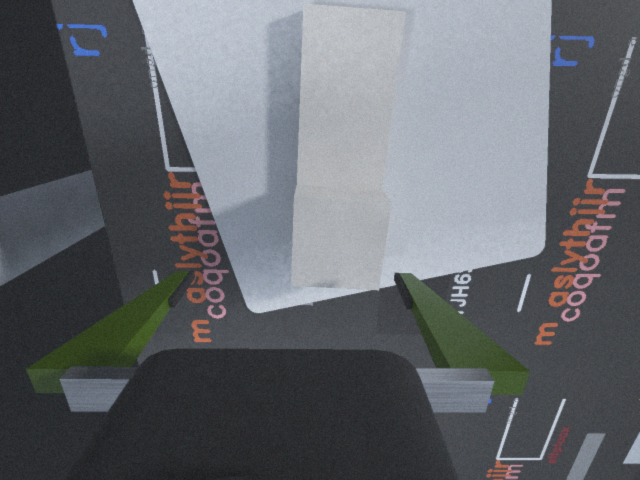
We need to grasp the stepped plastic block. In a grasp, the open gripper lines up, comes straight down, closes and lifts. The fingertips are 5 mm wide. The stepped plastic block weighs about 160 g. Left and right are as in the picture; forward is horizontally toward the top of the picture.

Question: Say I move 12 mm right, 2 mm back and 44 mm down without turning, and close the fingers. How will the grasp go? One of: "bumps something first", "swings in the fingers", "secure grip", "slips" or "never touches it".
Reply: secure grip
